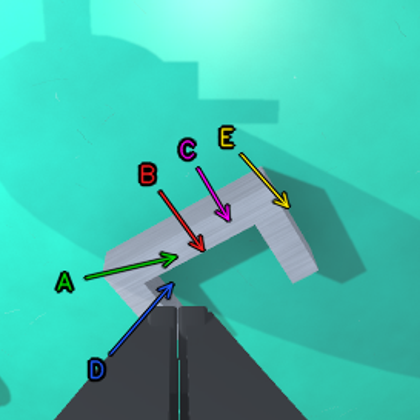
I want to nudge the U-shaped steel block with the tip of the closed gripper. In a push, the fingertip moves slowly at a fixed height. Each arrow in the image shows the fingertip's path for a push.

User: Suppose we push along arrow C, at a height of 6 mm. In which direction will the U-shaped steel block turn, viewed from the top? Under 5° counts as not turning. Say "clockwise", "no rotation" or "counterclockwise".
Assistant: clockwise

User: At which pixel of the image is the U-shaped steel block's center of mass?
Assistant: (202, 251)

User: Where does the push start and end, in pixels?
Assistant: From (198, 168) to (228, 219)
